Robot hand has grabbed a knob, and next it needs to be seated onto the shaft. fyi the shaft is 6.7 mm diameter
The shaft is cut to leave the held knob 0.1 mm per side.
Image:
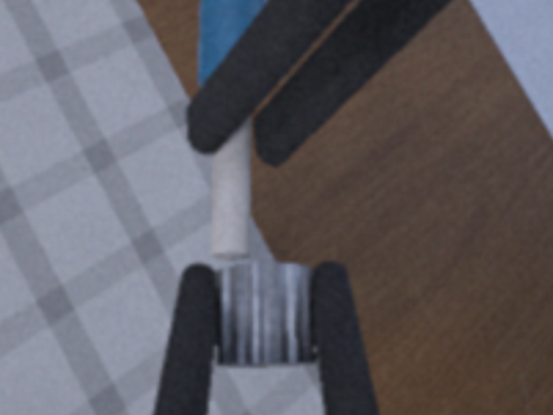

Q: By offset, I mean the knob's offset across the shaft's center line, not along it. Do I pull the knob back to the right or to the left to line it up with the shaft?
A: left

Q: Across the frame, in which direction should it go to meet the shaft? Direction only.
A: left

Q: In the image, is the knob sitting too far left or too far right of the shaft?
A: Right
